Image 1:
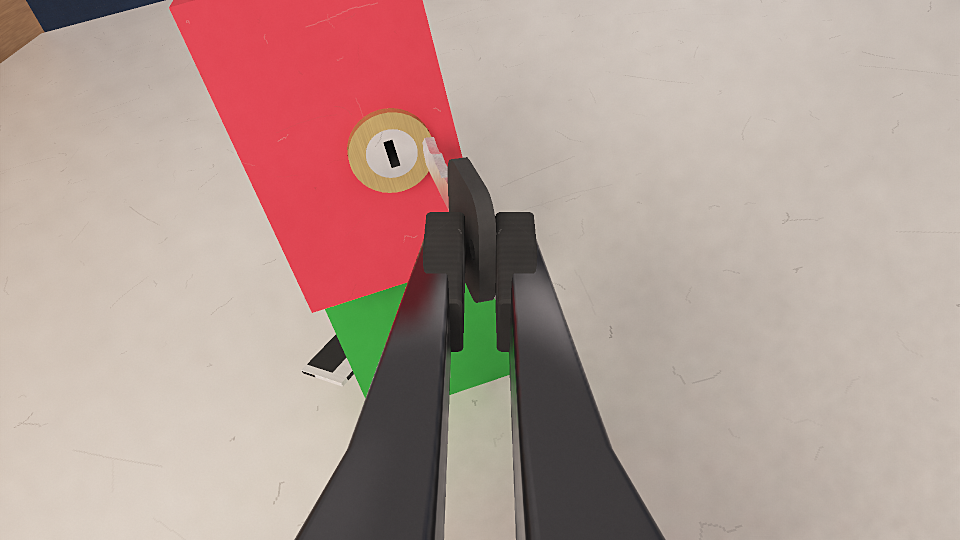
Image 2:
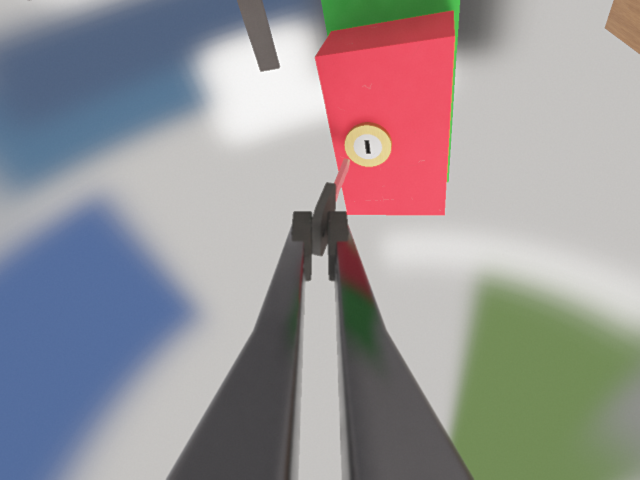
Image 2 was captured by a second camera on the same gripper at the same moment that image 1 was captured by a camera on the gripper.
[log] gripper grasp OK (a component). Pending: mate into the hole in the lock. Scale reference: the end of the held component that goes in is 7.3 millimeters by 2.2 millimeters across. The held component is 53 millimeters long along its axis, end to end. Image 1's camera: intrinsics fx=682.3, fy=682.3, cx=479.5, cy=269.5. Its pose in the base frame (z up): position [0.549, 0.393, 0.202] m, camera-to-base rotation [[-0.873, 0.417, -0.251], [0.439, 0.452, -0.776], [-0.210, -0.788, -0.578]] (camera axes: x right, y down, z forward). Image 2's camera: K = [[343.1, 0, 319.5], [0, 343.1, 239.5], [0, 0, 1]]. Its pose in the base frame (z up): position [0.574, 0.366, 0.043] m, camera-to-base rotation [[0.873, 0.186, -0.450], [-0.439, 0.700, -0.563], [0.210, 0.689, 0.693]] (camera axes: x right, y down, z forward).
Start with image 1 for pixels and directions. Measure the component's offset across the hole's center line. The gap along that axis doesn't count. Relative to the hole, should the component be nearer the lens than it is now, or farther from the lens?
Farther
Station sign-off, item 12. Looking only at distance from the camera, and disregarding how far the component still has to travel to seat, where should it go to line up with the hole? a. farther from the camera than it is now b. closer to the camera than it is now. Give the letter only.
a
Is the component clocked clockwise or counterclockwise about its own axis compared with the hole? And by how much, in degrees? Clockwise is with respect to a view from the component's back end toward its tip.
12° clockwise
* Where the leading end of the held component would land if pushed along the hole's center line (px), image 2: (350, 152)
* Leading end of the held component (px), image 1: (427, 145)
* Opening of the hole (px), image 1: (391, 153)
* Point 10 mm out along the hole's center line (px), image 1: (397, 170)
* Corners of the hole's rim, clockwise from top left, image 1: (383, 142), (392, 139), (400, 165), (391, 168)
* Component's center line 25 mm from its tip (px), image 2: (334, 194)
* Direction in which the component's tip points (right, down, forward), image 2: [0.27, -0.70, 0.66]
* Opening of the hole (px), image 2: (367, 147)
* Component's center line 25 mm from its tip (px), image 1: (451, 192)
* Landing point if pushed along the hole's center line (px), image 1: (422, 134)
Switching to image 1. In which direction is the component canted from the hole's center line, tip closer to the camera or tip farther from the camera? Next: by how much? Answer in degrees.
2° closer
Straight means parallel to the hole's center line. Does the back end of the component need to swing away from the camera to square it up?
No
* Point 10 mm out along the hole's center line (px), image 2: (364, 159)
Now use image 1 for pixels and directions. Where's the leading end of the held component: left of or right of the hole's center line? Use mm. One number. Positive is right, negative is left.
9.0
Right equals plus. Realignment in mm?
-9.0 mm
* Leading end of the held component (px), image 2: (347, 161)
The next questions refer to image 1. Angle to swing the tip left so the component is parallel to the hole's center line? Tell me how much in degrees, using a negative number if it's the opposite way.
-1
